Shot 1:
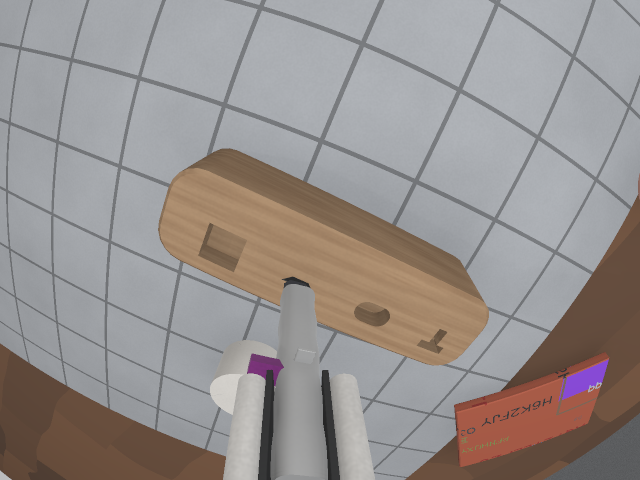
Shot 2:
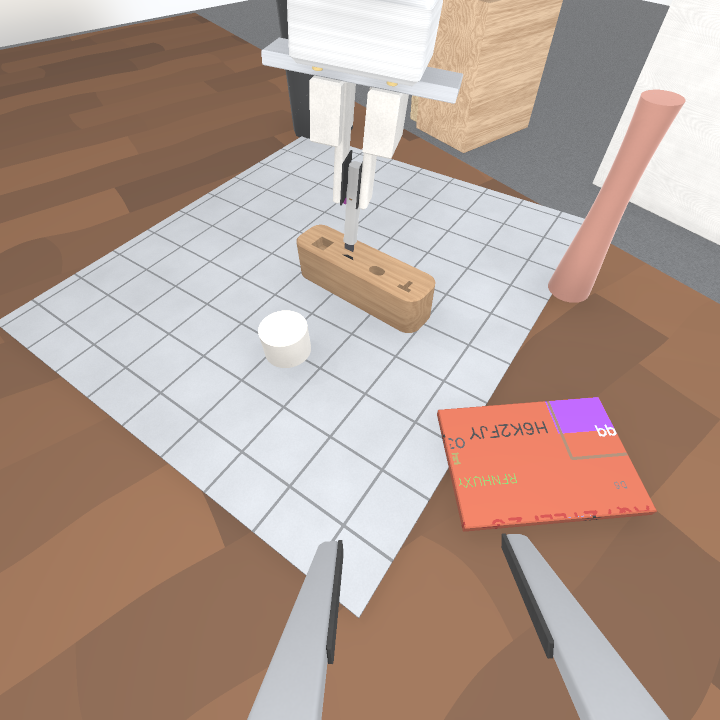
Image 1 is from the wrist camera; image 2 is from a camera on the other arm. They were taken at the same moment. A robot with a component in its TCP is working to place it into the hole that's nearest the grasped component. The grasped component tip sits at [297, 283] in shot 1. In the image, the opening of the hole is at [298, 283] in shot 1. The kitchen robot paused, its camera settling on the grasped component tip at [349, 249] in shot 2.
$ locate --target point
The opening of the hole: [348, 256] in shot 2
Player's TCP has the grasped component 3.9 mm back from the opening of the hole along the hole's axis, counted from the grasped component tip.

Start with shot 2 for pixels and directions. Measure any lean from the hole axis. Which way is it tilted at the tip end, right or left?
left

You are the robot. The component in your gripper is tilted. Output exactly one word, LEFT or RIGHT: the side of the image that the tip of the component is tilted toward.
LEFT
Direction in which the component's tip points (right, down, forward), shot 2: [-0.09, 0.61, 0.79]
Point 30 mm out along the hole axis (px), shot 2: [346, 216]
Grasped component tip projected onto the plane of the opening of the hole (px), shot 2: [349, 254]

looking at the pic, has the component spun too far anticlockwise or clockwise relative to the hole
anticlockwise

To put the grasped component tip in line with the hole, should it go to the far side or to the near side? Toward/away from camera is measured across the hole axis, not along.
Near side

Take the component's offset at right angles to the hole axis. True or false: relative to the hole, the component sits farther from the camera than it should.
True
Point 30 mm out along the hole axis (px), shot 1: [284, 356]
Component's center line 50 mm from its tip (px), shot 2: [355, 178]
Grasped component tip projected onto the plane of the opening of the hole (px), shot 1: [299, 276]

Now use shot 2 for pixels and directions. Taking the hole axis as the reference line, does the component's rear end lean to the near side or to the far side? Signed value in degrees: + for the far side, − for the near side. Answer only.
-1
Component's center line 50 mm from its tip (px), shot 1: [298, 444]

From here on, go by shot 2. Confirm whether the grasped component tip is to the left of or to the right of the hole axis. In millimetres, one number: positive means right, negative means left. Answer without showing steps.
+0.7

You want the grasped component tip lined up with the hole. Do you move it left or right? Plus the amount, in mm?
Left, 0.7 mm

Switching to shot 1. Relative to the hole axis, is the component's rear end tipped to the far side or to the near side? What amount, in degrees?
Near side, 2°

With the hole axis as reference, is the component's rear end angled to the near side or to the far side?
Near side
